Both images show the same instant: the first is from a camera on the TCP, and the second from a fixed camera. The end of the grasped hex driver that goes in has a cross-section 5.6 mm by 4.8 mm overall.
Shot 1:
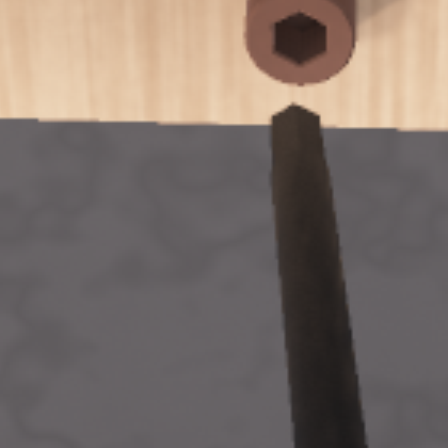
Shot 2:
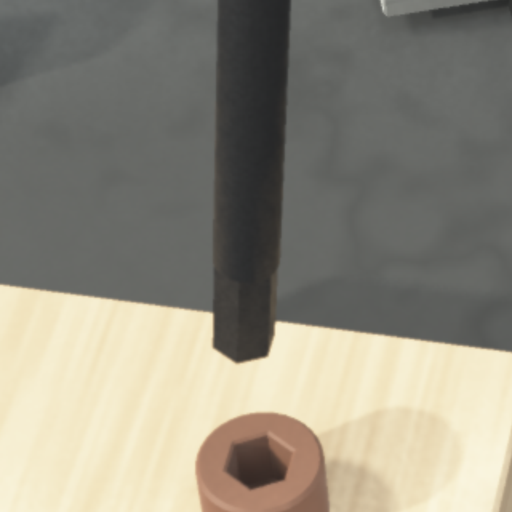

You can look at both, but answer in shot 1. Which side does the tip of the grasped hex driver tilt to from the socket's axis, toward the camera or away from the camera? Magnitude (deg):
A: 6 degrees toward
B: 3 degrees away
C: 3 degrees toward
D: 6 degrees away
D
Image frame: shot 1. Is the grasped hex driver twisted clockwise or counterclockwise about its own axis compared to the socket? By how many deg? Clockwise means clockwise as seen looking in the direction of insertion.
2 degrees counterclockwise
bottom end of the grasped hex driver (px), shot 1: x=294, y=127
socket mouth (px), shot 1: x=299, y=39
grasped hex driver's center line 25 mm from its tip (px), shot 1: x=309, y=258
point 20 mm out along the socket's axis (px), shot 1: x=293, y=148
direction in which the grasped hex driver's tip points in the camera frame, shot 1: [-0.09, -0.59, 0.80]
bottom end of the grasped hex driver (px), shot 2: x=243, y=343
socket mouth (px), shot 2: x=259, y=460
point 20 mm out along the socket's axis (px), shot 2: x=240, y=316
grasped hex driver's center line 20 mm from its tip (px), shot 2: x=249, y=169
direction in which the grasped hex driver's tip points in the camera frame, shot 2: [-0.09, 0.74, 0.66]
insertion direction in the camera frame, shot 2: [0.01, 0.68, 0.73]
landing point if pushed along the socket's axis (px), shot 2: x=259, y=460
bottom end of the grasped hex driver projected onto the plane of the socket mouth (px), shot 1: x=299, y=39
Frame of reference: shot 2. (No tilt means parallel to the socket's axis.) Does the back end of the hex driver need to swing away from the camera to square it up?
No
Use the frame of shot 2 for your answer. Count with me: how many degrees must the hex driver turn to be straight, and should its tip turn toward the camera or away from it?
4 degrees, away from the camera.
